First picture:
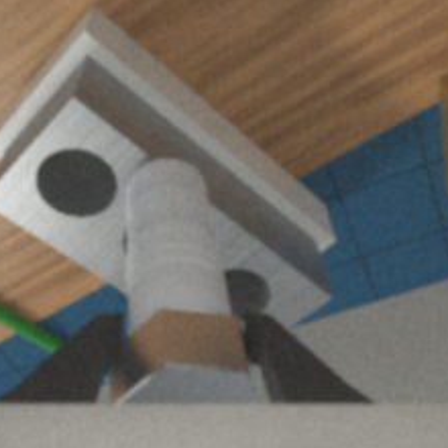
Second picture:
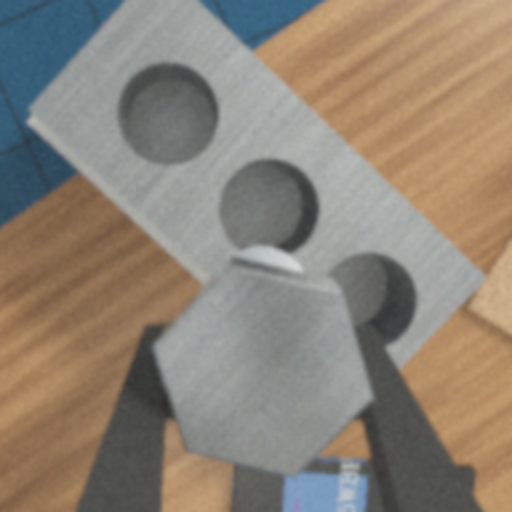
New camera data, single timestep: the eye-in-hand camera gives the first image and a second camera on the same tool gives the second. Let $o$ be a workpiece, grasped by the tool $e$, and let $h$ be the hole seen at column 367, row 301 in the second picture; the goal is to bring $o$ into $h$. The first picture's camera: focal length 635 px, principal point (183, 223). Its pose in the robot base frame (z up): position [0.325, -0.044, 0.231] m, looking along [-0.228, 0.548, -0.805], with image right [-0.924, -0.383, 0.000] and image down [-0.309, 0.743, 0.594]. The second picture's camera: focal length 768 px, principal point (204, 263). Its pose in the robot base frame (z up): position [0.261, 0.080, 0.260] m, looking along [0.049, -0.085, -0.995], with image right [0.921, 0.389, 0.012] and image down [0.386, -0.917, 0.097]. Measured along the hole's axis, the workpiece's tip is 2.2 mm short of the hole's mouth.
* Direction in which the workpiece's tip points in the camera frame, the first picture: [-0.08, -0.59, 0.80]
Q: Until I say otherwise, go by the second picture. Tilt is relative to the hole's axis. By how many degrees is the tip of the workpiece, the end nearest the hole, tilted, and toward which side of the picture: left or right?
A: 5° to the right
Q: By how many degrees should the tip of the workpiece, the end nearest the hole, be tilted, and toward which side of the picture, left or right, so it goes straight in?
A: 5° to the left
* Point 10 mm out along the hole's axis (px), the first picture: (72, 201)
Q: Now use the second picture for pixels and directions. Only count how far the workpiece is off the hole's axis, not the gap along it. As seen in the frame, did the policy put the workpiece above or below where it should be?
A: Above
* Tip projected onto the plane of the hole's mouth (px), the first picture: (166, 189)
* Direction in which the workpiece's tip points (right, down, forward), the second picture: [0.07, -0.10, 0.99]
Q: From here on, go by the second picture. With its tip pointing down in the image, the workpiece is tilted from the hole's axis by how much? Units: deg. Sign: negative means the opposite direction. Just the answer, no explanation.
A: 0
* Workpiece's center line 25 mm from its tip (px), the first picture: (171, 241)
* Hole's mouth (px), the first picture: (76, 184)
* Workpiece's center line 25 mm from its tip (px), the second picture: (260, 310)
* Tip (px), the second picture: (260, 295)
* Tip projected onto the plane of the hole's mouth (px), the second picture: (259, 293)
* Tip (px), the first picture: (166, 193)
